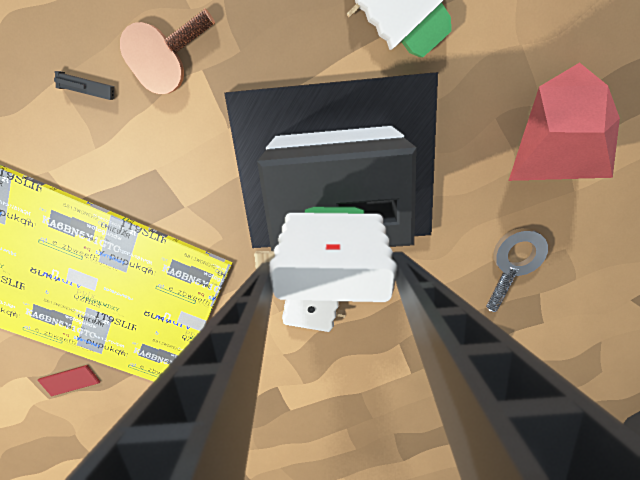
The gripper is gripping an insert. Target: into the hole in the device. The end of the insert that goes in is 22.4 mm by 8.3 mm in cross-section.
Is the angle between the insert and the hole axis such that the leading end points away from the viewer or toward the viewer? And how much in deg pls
Toward, 1 deg

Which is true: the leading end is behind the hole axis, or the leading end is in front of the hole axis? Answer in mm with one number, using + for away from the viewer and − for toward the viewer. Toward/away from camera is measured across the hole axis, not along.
-3

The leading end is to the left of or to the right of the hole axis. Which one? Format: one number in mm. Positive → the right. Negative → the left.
-14

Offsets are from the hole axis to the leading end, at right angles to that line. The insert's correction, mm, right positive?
14 mm

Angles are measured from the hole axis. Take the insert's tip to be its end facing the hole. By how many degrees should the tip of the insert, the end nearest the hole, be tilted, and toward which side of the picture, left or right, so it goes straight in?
2° to the left

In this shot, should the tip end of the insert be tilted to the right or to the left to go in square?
It should be tilted to the left.

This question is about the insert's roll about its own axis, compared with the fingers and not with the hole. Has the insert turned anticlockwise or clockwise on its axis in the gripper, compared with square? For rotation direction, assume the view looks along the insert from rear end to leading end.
Clockwise

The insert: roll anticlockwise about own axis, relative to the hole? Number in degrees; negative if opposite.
-5

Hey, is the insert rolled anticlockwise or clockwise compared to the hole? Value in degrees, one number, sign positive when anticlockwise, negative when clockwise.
-5

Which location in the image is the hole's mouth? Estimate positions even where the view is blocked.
[368, 213]

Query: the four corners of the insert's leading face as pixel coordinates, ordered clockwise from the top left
[313, 207], [355, 207], [354, 221], [313, 221]

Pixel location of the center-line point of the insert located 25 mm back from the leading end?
[333, 241]

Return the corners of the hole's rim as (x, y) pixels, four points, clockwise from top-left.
[338, 205], [397, 200], [397, 222], [339, 226]

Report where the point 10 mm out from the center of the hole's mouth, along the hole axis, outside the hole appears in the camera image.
[370, 222]

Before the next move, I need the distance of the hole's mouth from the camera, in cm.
15.0 cm

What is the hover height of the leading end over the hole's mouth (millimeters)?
1 mm

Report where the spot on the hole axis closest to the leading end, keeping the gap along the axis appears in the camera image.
[368, 214]

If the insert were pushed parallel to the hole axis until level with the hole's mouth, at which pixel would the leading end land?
[334, 213]
